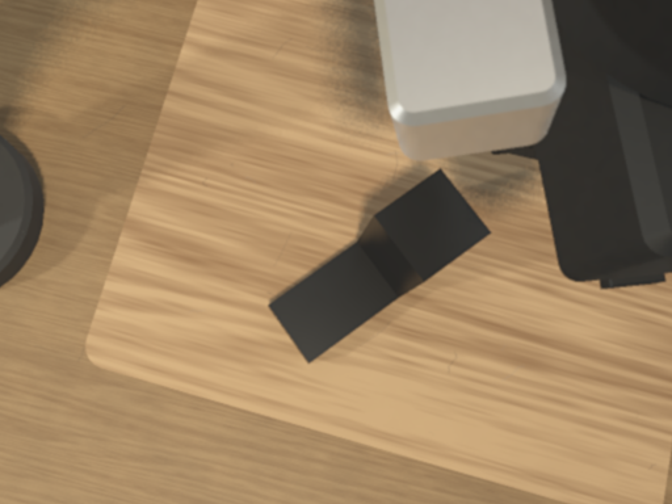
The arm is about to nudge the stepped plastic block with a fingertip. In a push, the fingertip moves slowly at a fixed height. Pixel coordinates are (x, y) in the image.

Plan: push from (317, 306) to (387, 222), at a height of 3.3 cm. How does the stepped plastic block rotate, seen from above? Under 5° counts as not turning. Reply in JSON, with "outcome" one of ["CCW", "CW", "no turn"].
{"outcome": "CW"}
